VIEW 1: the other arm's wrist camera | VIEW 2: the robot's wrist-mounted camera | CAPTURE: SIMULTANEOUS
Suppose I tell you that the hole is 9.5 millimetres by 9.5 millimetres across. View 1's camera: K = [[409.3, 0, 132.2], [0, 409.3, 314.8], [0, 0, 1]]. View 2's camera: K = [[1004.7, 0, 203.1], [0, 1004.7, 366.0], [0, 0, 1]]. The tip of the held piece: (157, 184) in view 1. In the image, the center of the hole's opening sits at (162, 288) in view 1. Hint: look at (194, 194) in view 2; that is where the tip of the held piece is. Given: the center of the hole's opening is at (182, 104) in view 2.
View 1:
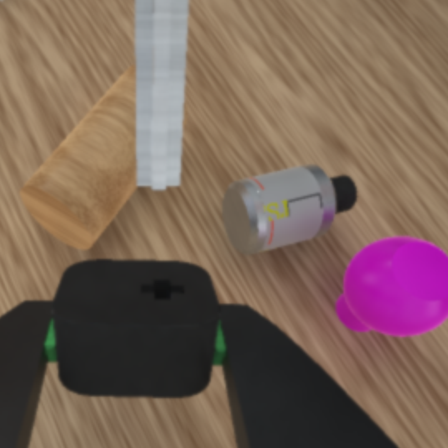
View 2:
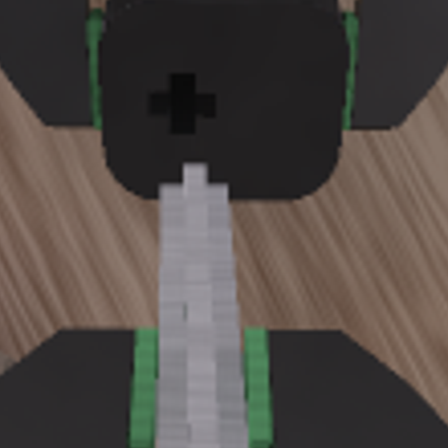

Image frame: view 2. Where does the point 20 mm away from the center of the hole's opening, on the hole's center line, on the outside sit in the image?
(179, 176)

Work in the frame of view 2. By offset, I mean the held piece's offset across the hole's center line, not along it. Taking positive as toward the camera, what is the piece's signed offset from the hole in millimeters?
-1.0 mm

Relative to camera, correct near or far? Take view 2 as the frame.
Near

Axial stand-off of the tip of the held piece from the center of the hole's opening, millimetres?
22.6 mm

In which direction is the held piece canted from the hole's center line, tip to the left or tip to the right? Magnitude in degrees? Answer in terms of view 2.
left, 1°

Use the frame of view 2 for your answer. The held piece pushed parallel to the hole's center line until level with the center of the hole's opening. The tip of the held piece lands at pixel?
(195, 111)

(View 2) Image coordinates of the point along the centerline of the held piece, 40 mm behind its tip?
(201, 403)

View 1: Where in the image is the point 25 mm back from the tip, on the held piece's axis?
(161, 29)

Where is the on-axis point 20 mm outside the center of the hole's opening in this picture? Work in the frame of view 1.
(167, 199)

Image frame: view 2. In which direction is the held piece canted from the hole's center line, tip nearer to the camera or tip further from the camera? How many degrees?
further, 1°

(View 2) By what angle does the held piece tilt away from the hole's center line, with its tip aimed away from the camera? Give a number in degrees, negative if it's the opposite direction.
1

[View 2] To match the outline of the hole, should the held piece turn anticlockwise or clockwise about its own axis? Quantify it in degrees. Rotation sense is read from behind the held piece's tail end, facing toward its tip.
0°

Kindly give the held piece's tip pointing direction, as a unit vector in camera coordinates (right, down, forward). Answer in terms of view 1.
[0.01, 0.84, 0.54]

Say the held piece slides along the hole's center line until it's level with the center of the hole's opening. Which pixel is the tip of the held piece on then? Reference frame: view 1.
(153, 286)

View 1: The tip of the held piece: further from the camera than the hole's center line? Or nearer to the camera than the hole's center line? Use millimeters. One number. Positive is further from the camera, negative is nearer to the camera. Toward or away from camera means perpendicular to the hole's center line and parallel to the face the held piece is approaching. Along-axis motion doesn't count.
0.9

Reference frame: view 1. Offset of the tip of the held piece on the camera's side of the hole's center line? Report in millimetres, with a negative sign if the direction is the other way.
-0.9
